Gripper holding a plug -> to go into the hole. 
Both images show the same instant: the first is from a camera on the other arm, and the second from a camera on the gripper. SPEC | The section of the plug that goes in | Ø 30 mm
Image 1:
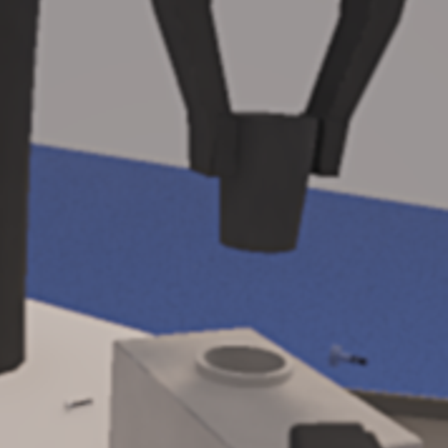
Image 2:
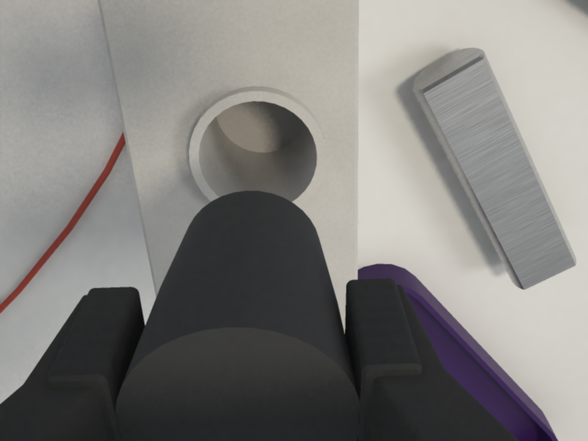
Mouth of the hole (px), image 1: (244, 359)
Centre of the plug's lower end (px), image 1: (257, 244)
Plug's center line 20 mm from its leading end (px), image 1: (263, 186)
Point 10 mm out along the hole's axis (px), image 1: (246, 332)
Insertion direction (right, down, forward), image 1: [-0.06, 0.94, 0.33]
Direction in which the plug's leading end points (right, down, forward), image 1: [-0.06, 0.94, 0.33]
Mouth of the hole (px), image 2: (258, 158)
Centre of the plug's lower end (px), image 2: (252, 252)
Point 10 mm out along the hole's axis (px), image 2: (256, 174)
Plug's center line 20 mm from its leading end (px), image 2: (247, 314)
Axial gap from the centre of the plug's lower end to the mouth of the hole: 43.0 mm
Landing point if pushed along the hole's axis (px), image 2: (259, 166)
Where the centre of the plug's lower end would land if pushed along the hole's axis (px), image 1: (247, 361)
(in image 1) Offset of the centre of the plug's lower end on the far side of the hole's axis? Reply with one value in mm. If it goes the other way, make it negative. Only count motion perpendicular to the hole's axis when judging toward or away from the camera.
-1.9
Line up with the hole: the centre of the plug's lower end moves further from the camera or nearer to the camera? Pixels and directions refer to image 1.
Further
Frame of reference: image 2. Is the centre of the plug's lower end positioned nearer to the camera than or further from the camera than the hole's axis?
Further
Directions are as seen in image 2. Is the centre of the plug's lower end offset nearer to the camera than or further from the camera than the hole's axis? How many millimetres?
2.1 mm further
